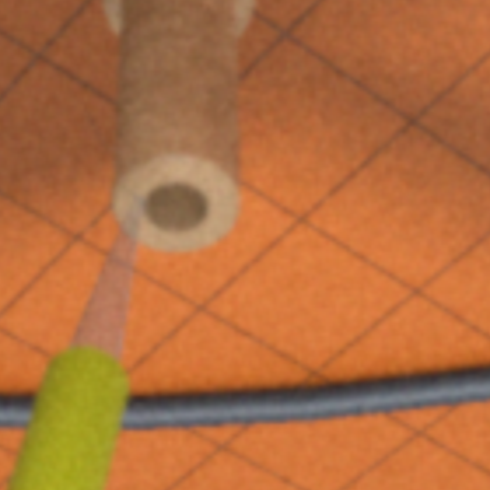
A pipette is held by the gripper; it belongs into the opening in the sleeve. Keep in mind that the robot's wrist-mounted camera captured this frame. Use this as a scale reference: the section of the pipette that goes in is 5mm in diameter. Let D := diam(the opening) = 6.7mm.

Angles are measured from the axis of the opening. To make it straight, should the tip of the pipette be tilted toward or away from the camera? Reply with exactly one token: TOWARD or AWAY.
TOWARD
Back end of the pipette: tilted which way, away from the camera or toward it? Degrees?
Toward the camera, 15°
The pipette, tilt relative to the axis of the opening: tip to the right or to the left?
right
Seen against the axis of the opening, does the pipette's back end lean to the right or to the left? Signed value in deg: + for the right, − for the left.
-6
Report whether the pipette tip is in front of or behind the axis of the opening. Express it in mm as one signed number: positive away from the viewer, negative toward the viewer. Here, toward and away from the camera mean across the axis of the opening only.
-1.4
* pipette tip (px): (138, 198)
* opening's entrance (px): (176, 207)
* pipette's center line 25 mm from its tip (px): (102, 323)
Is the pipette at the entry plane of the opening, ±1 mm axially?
yes
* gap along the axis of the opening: 0.3 mm
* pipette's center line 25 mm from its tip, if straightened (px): (132, 380)
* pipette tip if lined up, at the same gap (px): (176, 209)
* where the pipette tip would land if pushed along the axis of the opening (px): (138, 196)
